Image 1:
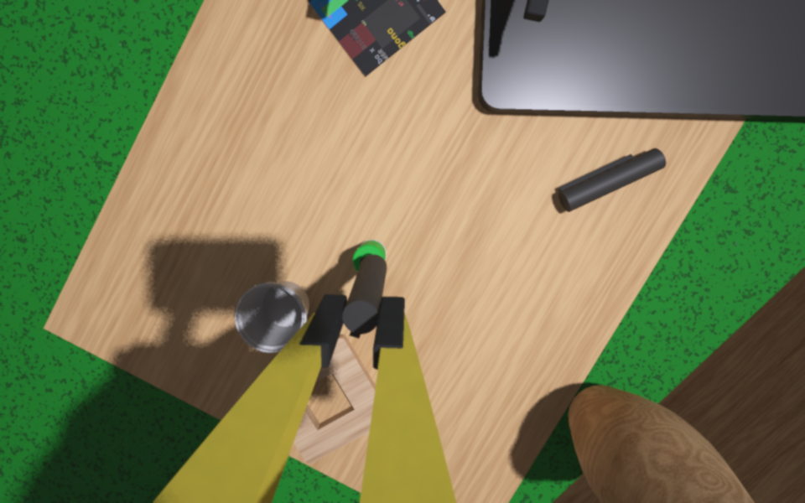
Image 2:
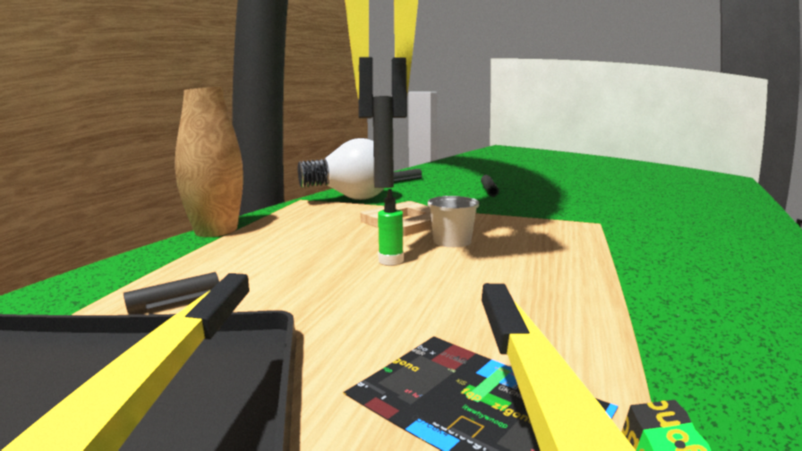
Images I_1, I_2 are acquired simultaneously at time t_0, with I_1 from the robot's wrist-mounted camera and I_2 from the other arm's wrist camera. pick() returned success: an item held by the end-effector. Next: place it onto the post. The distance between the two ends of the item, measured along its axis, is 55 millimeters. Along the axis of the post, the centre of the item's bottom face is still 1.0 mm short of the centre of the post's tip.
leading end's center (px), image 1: (373, 266)
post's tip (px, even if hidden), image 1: (366, 265)
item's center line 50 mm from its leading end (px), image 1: (361, 312)
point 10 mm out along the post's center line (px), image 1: (364, 268)
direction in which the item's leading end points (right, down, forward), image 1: [0.02, -0.26, 0.97]
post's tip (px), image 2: (389, 189)
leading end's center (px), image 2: (384, 187)
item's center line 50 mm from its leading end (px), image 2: (382, 104)
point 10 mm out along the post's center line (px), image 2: (389, 172)
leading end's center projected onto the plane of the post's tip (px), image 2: (384, 189)
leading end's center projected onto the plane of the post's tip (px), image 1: (373, 266)
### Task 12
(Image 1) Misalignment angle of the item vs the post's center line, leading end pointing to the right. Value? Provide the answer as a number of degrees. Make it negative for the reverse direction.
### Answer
1
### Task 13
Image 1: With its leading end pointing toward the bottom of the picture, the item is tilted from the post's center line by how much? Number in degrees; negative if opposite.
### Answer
-9
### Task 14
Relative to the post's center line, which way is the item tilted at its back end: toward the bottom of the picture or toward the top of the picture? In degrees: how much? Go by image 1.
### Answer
down, 9°
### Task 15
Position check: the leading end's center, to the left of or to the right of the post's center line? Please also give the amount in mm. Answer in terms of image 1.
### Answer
right, 3.4 mm
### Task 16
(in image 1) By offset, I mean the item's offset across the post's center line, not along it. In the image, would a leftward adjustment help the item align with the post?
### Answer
Yes
